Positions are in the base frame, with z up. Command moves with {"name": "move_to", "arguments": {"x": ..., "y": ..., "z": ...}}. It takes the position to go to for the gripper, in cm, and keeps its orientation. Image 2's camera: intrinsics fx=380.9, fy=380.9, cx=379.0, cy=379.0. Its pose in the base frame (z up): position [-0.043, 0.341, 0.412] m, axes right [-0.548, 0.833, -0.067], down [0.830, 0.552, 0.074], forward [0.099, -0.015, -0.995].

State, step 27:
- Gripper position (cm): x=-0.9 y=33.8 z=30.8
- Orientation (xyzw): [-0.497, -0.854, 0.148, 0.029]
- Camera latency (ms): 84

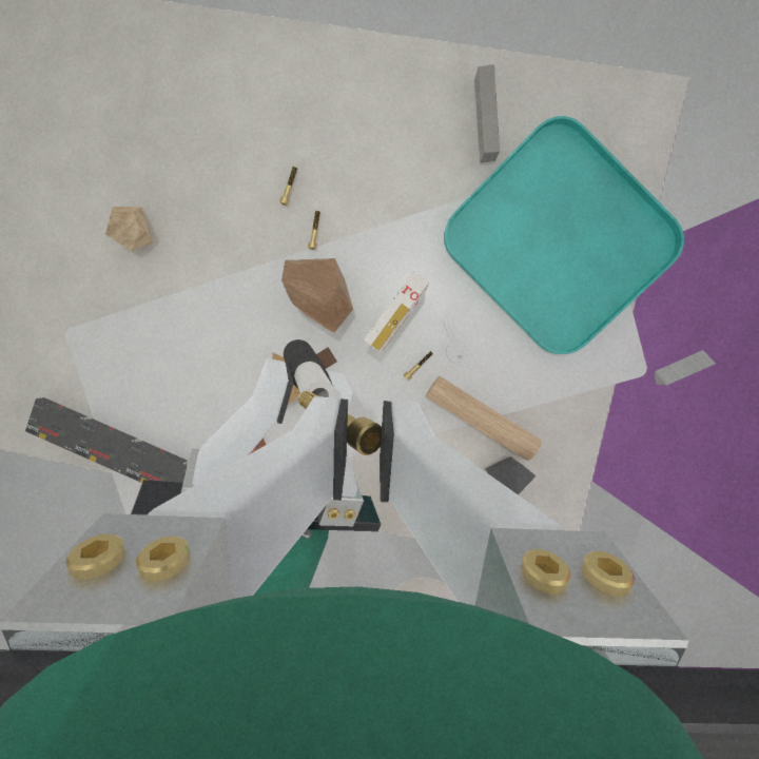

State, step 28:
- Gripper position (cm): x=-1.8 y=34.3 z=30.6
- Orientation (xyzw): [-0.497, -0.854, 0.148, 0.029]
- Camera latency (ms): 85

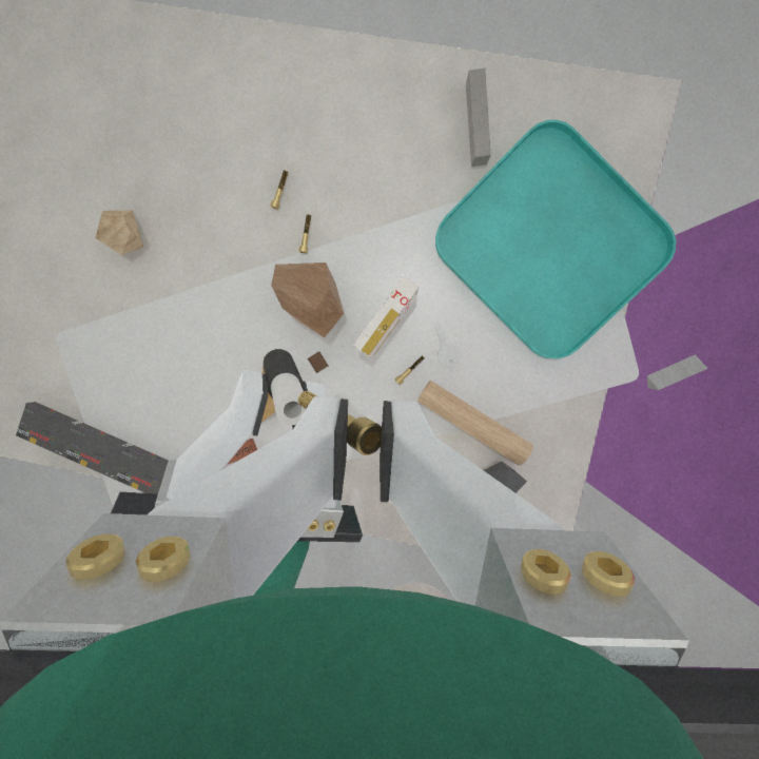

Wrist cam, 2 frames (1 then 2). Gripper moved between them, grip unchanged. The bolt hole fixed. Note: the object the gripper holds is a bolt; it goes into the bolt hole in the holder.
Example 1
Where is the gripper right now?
x=-1.8 y=34.3 z=30.6
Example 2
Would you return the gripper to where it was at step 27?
{"name": "move_to", "arguments": {"x": -0.9, "y": 33.8, "z": 30.8}}
